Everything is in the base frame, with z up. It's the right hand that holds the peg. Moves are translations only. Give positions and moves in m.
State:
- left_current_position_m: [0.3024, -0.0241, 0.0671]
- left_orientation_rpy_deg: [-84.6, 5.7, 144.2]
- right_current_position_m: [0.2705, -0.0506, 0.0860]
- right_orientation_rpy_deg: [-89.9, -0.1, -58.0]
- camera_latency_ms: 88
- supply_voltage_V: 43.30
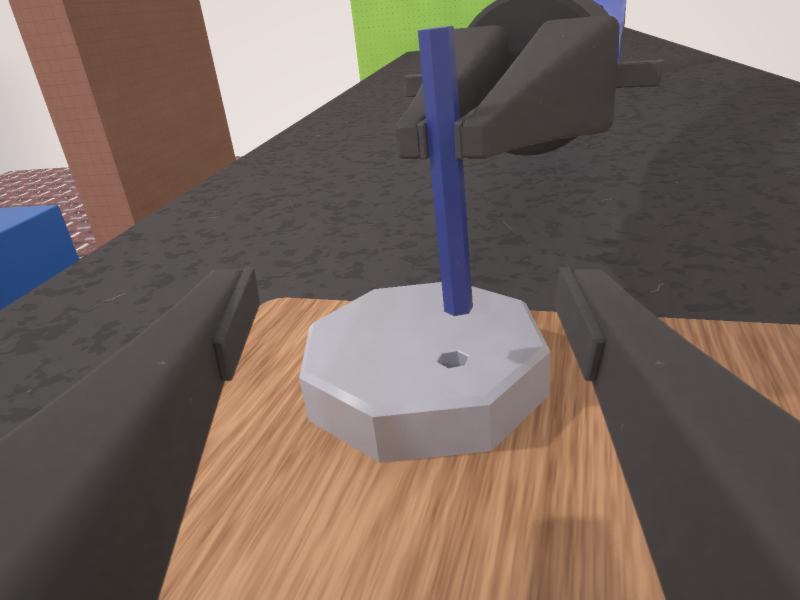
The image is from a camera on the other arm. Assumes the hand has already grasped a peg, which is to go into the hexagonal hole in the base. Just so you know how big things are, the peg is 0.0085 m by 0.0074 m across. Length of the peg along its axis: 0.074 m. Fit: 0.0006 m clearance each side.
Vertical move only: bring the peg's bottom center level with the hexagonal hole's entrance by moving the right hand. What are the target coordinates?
[0.2705, -0.0506, 0.0677]

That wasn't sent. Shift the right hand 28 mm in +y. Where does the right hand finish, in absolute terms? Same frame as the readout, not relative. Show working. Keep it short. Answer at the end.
Now at [0.2705, -0.0506, 0.0860]
Move by [0.0000, 0.0280, 0.0000]
x: 0.2705 + 0.0000 = 0.2705
y: -0.0506 + 0.0280 = -0.0226
z: 0.0860 + 0.0000 = 0.0860
So: [0.2705, -0.0226, 0.0860]
